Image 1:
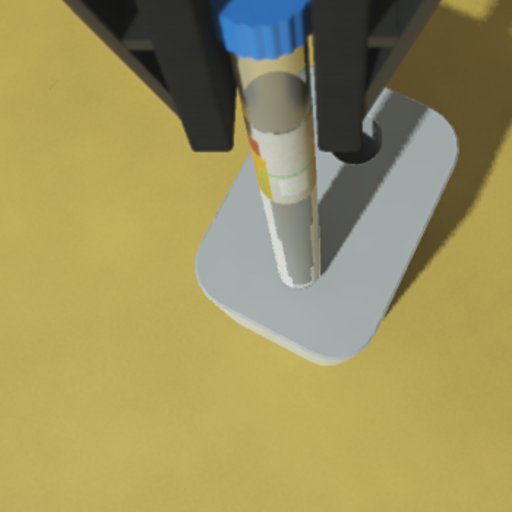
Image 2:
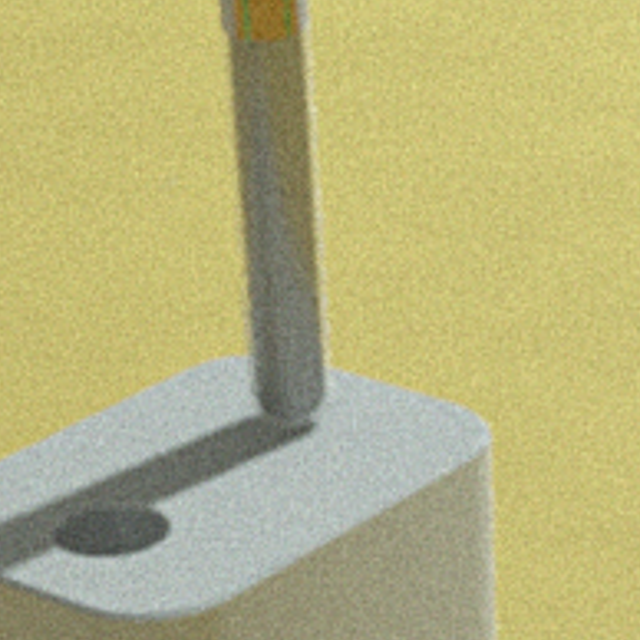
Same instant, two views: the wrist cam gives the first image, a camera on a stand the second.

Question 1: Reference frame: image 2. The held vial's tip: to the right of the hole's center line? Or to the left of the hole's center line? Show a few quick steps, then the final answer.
Tip at [291, 406], hole at [111, 530]
Gap along the axis ≈ 1.8 mm
Pushed straight in, it lands at [292, 420]
Its miss has a component of 188.0 px to the right
Scale that way ≈ 8.68 px/mm
Offset = 188.0 / 8.68 = 21.7 mm
Answer: right
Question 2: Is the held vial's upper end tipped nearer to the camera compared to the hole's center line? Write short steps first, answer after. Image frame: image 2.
If it were straight, the held vial would be seen about 66° from end-on
It's seen about 57° from end-on
Its upper end leans 66 - 57 = 9° nearer to the camera, so its tip points further from the camera
Answer: yes
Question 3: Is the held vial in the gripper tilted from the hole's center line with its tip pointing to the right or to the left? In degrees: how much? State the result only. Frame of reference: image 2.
right, 1°
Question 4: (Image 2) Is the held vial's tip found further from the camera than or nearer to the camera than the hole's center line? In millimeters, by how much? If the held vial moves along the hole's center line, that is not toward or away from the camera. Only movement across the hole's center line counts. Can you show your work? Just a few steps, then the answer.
Image 2: tip at [291, 406], hole at [111, 530]
Image 1: tip at [300, 269], hole at [355, 137]
Let g be the gap along the axis, d the offset away from image 2's camera, and s the offset to the right in image 2
s ≈ 21.7 mm
In image 2 it looks 13.0 mm out along the axis: 0.9 g + 0.44 d - 0.01 s = 13.0
In image 1 it looks -31.4 mm out along the axis: 0.31 g - 0.85 d - 0.44 s = -31.4
Solving: g = 1.8 mm, d = 26.4 mm
Answer: further, 26.4 mm
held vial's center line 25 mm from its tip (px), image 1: [294, 231]
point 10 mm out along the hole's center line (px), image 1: [357, 124]
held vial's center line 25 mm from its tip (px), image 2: [279, 227]
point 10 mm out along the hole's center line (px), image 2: [104, 449]
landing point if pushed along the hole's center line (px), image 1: [300, 270]
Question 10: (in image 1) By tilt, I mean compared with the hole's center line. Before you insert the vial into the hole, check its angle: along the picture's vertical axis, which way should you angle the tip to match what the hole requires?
Up
